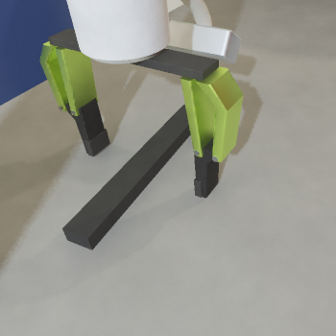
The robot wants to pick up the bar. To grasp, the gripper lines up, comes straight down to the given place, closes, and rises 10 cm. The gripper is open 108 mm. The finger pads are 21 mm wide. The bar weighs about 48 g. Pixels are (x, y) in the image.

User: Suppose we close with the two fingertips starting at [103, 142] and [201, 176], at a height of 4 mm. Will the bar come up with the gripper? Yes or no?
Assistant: Yes
